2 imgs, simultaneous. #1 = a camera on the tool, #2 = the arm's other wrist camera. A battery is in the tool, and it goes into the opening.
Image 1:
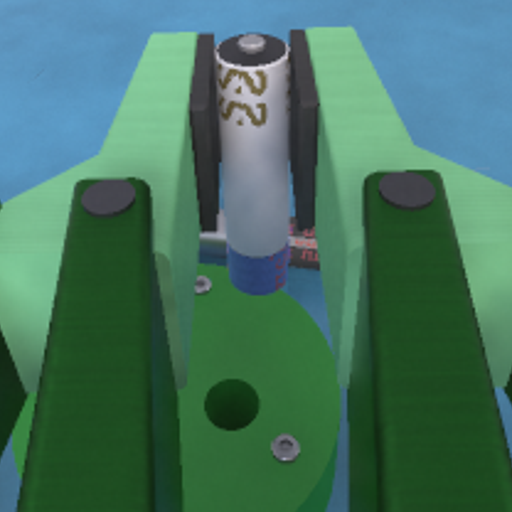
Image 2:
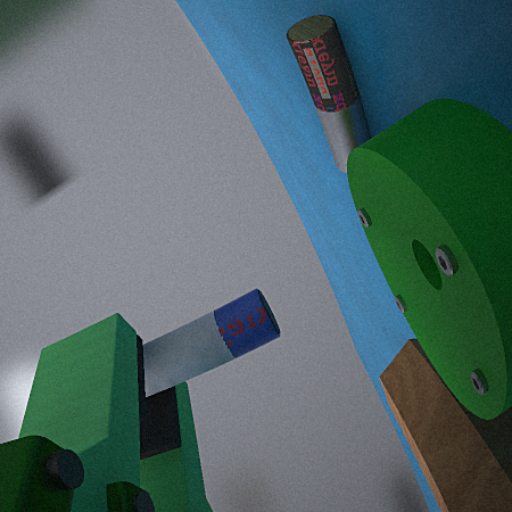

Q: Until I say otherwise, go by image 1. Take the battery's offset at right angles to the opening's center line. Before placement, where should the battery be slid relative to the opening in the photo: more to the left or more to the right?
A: It should be slid more to the left.
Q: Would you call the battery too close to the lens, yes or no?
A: No
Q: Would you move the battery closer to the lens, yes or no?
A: Yes
